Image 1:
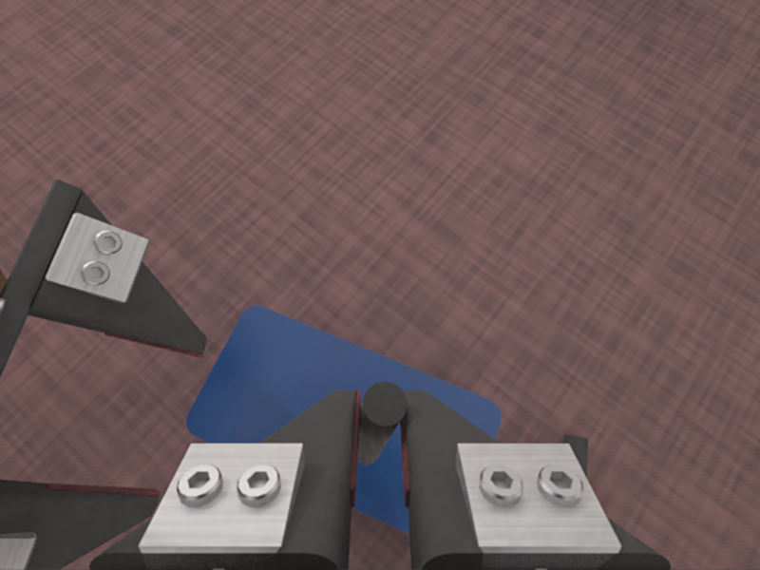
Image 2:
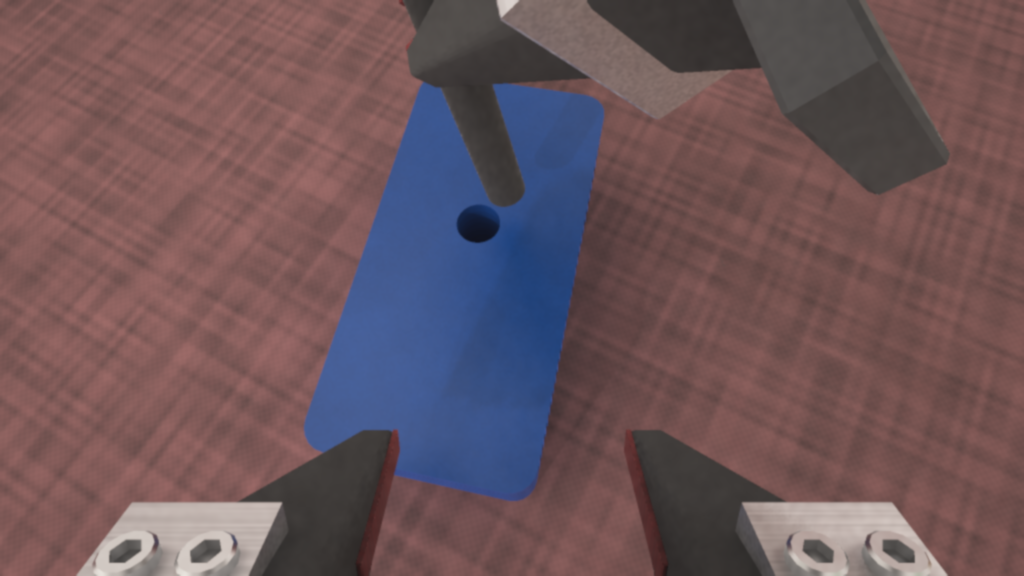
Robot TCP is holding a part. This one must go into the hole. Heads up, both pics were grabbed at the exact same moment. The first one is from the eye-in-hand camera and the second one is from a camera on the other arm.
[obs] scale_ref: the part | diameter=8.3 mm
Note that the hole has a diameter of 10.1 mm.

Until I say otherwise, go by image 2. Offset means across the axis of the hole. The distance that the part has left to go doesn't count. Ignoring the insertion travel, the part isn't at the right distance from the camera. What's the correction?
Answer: Bring it closer to the camera.
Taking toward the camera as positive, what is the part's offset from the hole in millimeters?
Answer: -0.8 mm
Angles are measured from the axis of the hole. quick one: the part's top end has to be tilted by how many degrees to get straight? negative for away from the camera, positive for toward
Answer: +4°
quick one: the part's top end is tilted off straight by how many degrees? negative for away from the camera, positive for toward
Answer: -4°
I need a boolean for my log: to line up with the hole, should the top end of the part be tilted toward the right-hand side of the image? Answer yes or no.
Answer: yes
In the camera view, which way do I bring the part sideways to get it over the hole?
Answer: To the left
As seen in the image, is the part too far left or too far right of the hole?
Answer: Too far right
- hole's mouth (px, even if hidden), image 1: (365, 426)
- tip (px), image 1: (366, 450)
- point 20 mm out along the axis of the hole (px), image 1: (364, 424)
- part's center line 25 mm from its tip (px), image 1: (372, 434)
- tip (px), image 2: (506, 190)
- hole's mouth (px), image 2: (478, 223)
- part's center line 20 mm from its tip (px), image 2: (482, 128)
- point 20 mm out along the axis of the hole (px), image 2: (469, 173)
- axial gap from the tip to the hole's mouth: 11.2 mm
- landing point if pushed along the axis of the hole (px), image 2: (508, 216)
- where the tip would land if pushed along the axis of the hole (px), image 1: (366, 449)
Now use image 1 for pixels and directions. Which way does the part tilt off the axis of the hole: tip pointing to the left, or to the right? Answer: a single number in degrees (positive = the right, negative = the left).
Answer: -4
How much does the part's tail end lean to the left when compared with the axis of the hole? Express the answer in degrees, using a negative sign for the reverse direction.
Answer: -4
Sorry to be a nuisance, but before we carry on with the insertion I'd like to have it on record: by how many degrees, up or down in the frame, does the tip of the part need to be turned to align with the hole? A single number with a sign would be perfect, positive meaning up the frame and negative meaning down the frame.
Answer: +9°
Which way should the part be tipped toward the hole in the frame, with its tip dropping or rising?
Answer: rising
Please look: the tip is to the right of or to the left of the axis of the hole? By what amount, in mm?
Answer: 0.4 mm right
